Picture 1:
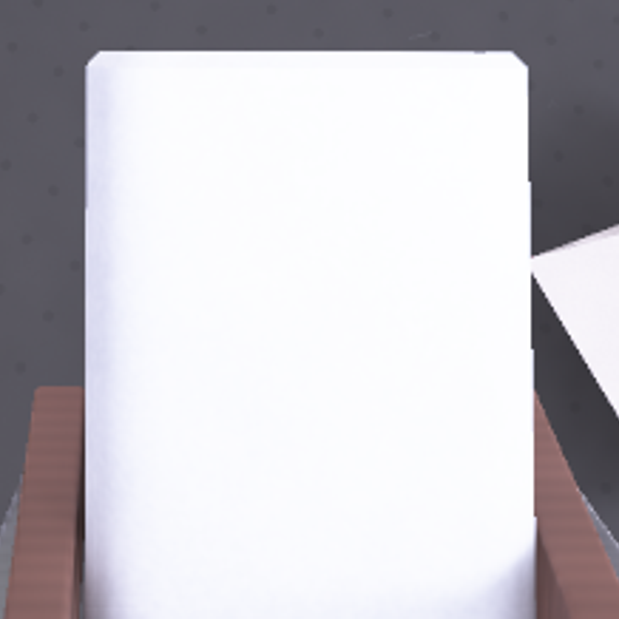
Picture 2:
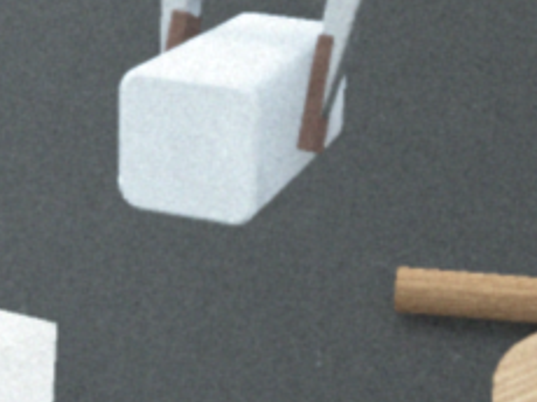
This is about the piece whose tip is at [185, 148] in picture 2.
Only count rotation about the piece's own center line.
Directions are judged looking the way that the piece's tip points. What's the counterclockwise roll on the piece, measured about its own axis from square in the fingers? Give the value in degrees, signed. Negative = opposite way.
-2
